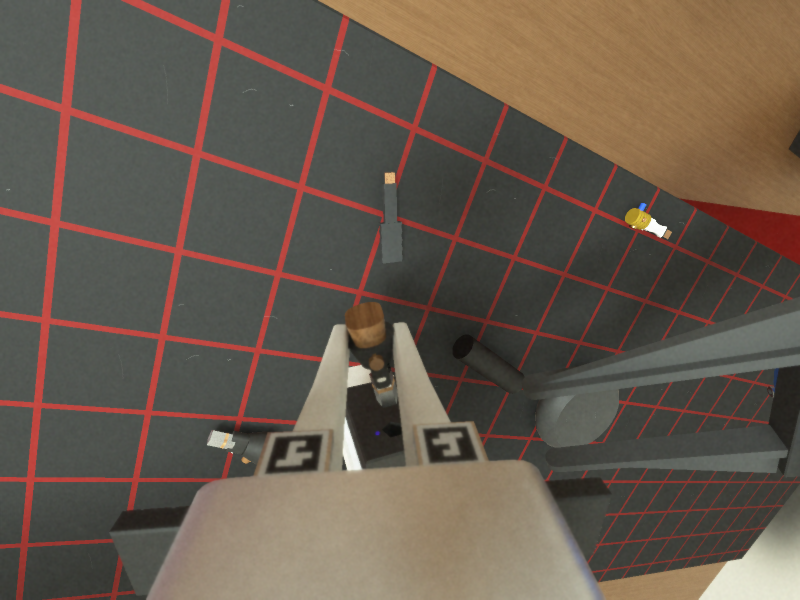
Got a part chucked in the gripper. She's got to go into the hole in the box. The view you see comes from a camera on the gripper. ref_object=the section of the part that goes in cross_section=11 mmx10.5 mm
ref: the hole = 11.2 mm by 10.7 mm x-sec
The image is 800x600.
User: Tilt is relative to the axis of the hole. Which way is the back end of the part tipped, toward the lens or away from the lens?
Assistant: Toward the lens
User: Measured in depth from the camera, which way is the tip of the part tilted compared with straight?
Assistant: Away from the camera
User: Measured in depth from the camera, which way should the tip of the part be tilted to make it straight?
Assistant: Toward the camera
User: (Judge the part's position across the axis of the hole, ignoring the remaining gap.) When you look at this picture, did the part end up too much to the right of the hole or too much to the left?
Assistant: left
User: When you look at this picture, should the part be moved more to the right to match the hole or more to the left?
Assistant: right
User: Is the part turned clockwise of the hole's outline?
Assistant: Yes.
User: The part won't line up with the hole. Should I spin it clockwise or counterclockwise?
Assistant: Spin it 9° counterclockwise.
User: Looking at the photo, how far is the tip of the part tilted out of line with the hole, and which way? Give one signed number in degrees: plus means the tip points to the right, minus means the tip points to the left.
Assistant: 10°
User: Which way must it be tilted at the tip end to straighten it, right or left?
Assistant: left
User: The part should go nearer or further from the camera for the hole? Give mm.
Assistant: Nearer, 7.3 mm.
